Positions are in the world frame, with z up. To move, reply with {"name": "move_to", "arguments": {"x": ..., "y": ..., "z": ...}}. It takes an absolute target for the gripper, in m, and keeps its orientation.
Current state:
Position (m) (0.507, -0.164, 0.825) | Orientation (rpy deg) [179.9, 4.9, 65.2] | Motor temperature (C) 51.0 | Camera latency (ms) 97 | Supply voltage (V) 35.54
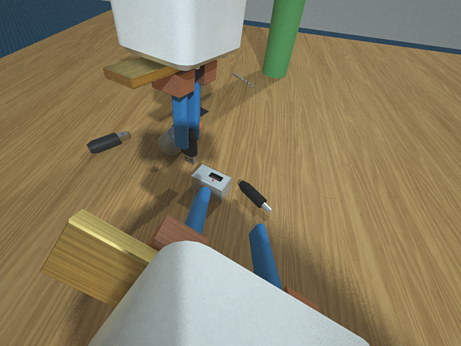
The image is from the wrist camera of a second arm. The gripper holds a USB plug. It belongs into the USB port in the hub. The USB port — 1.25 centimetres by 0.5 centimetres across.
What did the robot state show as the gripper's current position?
(0.507, -0.164, 0.825)
